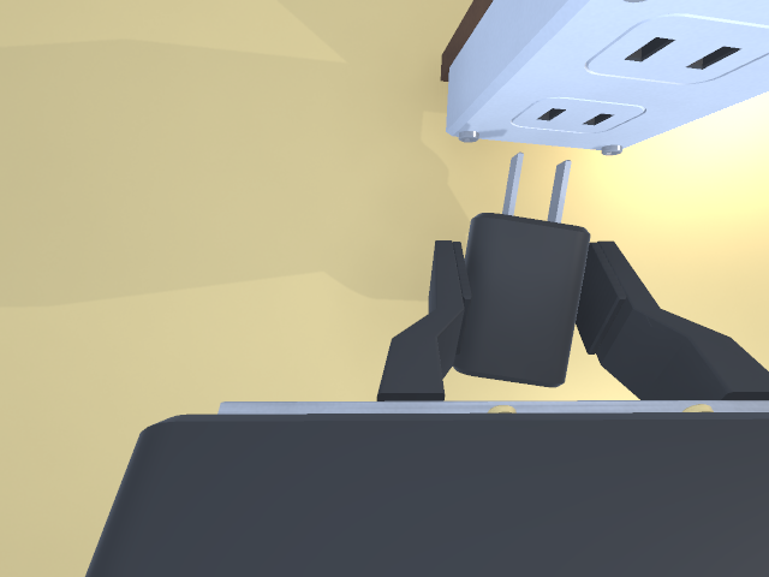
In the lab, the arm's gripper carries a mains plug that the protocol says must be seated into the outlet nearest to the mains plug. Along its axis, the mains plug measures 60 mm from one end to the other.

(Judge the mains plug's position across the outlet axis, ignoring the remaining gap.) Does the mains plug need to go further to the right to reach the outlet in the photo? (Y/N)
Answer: Y

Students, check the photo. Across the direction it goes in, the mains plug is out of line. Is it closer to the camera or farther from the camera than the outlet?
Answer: Farther

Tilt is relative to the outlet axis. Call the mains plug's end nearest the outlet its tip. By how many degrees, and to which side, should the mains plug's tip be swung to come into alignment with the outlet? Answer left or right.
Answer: 6 degrees, left
